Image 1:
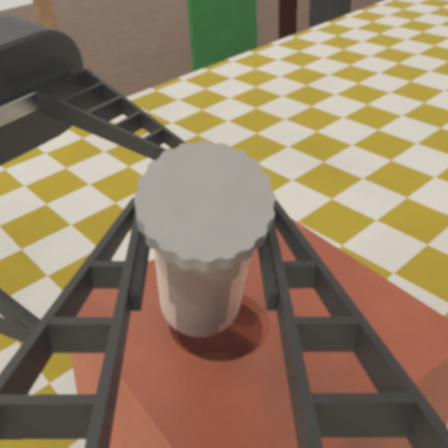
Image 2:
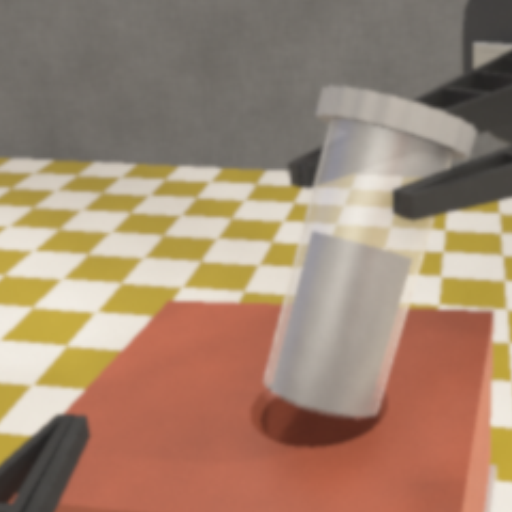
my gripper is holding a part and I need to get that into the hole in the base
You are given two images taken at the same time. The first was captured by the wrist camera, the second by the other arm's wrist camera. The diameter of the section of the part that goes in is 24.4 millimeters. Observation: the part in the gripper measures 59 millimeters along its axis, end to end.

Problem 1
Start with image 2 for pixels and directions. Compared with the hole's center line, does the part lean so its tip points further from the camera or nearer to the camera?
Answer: Nearer
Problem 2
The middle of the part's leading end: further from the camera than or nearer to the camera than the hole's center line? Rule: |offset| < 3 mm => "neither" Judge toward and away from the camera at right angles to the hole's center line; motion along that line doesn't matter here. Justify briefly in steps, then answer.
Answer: Image 2: tip at (319, 399), hole at (319, 406)
Image 1: tip at (200, 298), hole at (219, 322)
Let g be the gap along the axis, d the offset away from image 2's camera, and s the offset to the right in image 2
s ≈ 0.3 mm
In image 2 it looks 1.3 mm out along the axis: 0.84 g + 0.55 d = 1.3
In image 1 it looks 7.0 mm out along the axis: 0.73 g - 0.38 d - 0.57 s = 7.0
Solving: g = 6.2 mm, d = -7.0 mm
So: Nearer
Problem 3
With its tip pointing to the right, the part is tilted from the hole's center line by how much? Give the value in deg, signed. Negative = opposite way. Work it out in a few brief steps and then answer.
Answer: Tip at (319, 399)
50 mm back along its center line: (386, 157)
If it were straight, that would be at (292, 158)
The difference has a component of 98.2 px to the right
At about 5.43 px/mm, that's 98.2 / 5.43 = 18.1 mm
Its back end leans asin(18.1 / 50) = 21° that way, so its tip points to the left
So: -21
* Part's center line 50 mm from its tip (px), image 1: (204, 217)
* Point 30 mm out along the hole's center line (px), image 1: (221, 241)
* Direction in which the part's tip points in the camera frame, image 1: [-0.04, 0.56, 0.83]
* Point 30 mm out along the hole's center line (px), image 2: (304, 280)
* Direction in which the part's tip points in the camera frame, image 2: [-0.26, 0.94, 0.20]
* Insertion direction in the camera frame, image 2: [0.09, 0.85, 0.52]
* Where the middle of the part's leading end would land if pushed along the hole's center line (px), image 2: (322, 424)
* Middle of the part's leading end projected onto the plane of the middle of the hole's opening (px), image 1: (200, 313)
